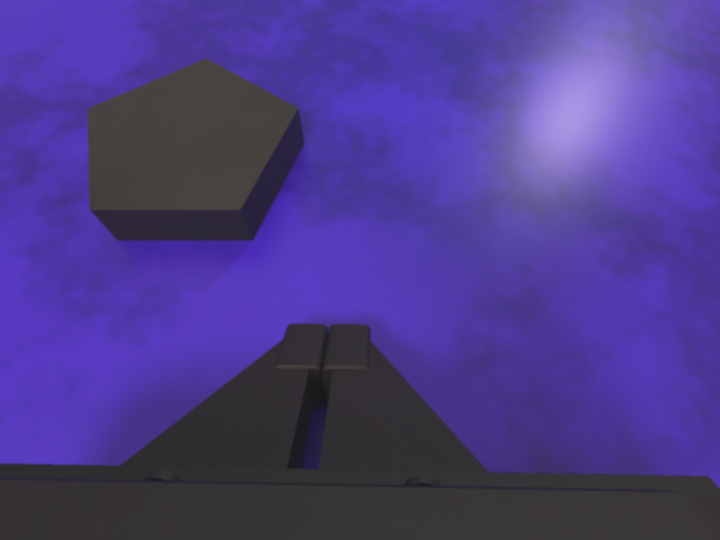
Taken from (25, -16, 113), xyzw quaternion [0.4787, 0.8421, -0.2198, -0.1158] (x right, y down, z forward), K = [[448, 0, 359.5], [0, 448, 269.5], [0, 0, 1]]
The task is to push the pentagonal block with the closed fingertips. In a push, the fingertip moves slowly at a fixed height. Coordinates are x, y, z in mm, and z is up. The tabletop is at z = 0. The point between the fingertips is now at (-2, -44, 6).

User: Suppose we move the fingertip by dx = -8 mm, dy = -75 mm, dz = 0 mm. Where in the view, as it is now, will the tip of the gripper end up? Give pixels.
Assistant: (132, 199)

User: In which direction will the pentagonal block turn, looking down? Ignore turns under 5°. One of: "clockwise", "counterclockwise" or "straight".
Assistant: clockwise

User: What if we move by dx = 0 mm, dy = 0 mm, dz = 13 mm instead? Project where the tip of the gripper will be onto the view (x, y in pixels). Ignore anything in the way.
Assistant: (324, 324)

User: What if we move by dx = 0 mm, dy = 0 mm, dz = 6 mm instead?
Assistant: (325, 336)

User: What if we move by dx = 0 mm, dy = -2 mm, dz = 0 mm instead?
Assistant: (320, 339)

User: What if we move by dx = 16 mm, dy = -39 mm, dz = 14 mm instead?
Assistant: (145, 296)

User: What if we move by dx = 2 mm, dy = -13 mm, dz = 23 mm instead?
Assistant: (265, 285)
